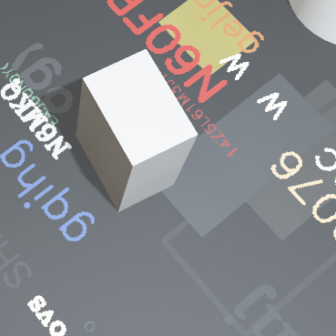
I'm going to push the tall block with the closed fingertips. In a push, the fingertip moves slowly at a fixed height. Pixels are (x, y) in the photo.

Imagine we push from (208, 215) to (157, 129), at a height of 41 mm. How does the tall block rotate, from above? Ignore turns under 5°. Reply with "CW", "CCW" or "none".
CCW
